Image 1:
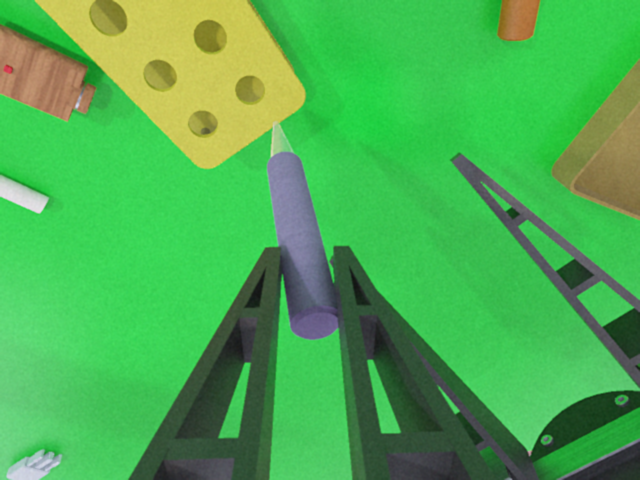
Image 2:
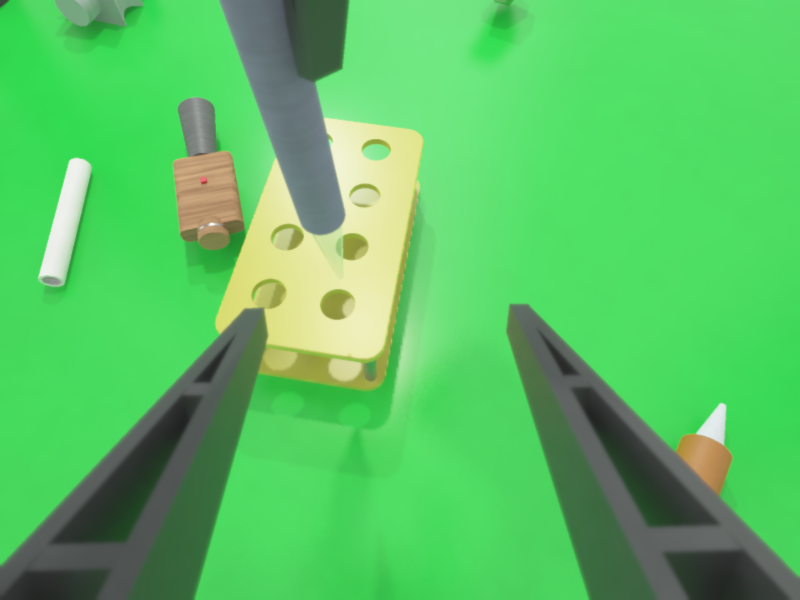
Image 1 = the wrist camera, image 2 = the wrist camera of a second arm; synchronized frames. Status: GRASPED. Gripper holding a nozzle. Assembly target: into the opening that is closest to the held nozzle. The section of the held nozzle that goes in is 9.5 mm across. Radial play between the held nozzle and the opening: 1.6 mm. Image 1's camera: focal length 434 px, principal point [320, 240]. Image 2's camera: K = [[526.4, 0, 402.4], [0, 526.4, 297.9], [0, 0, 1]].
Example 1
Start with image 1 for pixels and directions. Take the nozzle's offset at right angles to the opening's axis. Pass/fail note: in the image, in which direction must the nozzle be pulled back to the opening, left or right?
Left

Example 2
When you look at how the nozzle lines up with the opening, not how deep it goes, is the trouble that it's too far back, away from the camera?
Yes

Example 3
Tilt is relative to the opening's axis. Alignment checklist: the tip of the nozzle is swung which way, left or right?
right

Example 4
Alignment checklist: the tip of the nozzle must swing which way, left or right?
left

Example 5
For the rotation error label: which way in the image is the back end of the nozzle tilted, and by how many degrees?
Left, 3°

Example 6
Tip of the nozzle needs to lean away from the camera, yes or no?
Yes

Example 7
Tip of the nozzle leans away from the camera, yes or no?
No

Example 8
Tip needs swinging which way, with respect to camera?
Away from the camera.
